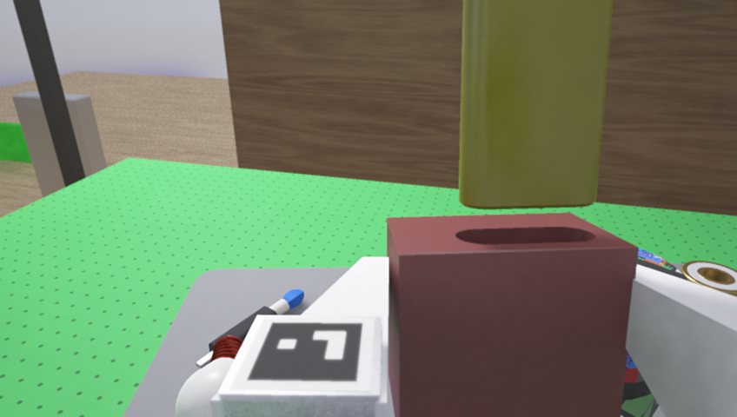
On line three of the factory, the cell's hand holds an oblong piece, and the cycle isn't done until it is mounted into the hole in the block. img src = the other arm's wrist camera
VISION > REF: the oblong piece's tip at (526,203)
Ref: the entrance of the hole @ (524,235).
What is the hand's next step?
It's lined up and straight, so push it straight in.
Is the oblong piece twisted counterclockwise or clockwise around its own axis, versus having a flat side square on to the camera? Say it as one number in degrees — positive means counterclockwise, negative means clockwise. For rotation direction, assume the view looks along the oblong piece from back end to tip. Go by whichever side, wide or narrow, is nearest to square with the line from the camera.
20.6
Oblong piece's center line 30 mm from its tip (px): (534,60)
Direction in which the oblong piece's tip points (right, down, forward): [0.02, 0.98, 0.22]
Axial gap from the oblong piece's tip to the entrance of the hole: 7 mm
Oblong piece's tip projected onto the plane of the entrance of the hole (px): (524,235)
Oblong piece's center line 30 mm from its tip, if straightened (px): (534,60)
